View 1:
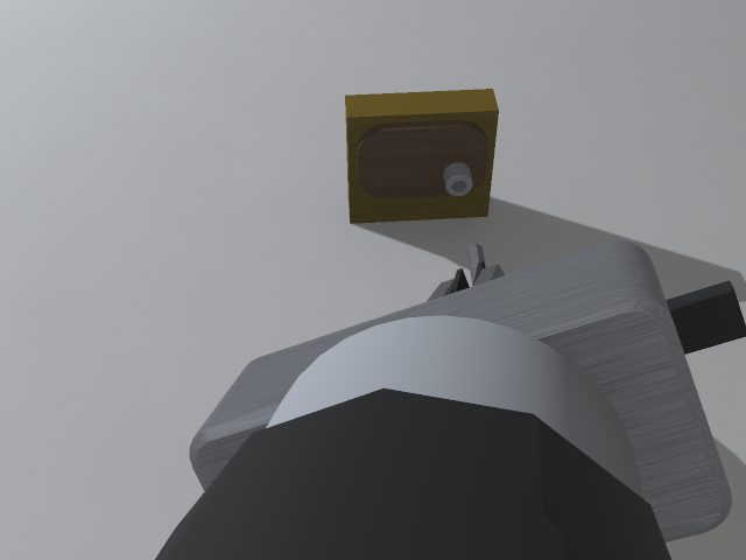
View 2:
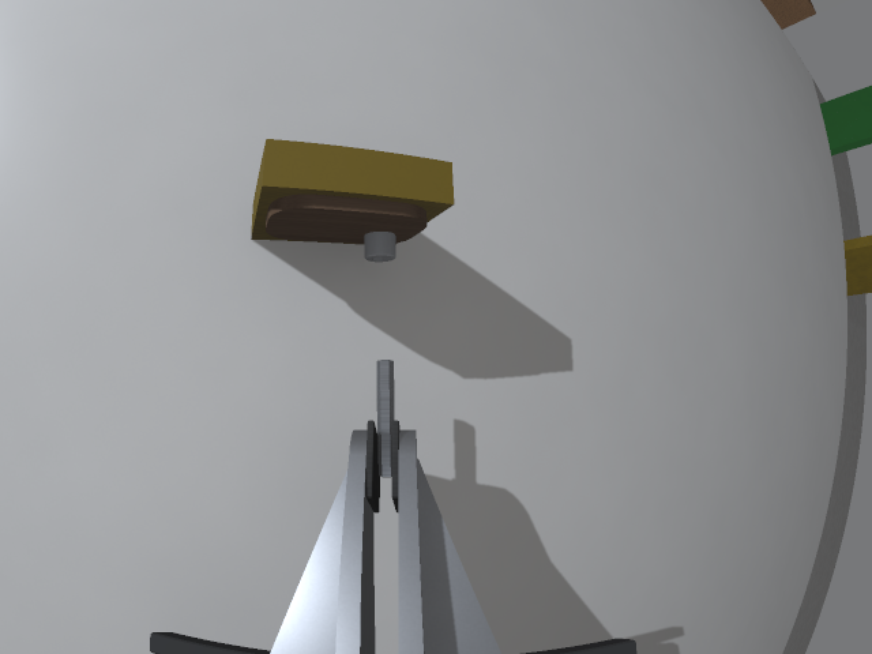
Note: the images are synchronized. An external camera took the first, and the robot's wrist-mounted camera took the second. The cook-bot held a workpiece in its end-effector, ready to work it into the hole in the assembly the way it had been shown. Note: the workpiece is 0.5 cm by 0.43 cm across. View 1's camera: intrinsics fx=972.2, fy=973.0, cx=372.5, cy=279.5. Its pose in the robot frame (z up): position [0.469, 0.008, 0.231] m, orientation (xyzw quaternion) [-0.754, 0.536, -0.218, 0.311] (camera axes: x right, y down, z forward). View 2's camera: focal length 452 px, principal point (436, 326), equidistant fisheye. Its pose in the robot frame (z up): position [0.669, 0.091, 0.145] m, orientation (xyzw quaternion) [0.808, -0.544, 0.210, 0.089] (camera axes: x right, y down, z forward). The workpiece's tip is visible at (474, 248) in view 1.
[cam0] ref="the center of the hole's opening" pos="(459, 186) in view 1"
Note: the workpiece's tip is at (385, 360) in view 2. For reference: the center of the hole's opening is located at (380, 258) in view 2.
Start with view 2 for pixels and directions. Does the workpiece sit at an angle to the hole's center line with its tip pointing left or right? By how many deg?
Right, 1.7°
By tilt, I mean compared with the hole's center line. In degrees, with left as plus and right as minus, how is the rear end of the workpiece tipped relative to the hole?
+1.7°
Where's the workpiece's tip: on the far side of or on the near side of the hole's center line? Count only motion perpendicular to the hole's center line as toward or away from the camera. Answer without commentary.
Far side
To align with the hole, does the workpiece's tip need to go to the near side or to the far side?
Near side
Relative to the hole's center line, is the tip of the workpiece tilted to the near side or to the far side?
Far side
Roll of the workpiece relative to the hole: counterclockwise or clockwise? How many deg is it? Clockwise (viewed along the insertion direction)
Counterclockwise, 23.8°
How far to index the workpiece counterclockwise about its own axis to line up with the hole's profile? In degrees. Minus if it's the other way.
-23.8
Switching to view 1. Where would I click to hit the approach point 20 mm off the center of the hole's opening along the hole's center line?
(467, 227)
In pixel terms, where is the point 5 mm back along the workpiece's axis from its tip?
(476, 259)
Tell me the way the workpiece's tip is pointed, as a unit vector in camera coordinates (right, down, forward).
[-0.03, -0.70, 0.71]
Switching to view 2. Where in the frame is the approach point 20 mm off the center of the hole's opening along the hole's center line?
(381, 327)
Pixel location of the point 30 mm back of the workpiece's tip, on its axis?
(386, 464)
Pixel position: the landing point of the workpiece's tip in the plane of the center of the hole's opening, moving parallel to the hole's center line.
(382, 259)
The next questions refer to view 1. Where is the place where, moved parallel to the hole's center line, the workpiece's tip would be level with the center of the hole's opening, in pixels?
(462, 188)
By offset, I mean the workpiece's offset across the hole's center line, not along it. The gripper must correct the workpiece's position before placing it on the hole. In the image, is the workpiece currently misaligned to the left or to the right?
To the right
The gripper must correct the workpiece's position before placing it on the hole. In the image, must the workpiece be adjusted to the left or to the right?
To the left
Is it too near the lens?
No
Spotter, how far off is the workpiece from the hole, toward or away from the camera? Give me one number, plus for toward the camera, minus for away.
-0.9 mm
